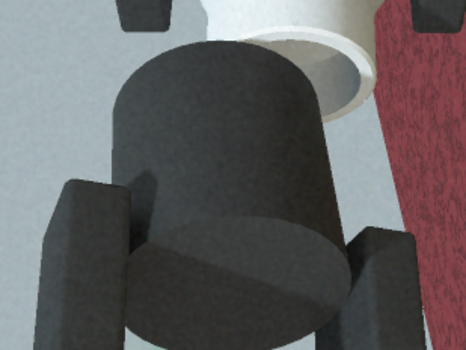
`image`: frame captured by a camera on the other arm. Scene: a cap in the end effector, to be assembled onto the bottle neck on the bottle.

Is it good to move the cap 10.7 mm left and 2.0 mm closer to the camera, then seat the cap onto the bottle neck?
Not yet. That move goes the wrong way. Tilt the cap's tail end 6 degrees left and 13 degrees farther from the camera, pivoting on its leading end. Shift the cap 10.7 mm right and 2.0 mm closer to the camera. Then slide it straight on.

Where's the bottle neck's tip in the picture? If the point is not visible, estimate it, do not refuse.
[290, 83]

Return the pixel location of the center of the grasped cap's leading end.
[216, 120]

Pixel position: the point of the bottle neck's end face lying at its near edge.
[295, 31]

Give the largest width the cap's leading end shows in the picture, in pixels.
206 px

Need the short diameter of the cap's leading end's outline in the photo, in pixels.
150 px

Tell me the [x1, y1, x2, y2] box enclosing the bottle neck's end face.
[208, 31, 372, 126]

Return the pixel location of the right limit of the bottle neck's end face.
[372, 85]

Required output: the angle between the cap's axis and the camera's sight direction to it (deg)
44 degrees

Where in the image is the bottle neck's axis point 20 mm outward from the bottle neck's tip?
[289, 203]

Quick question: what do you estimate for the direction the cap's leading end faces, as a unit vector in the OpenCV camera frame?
[-0.10, -0.78, 0.61]

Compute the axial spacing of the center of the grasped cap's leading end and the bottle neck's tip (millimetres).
5.7 mm

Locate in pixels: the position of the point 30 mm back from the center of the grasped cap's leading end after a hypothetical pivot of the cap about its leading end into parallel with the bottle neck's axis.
[208, 312]

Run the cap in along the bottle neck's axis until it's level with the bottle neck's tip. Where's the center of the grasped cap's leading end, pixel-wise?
[218, 88]
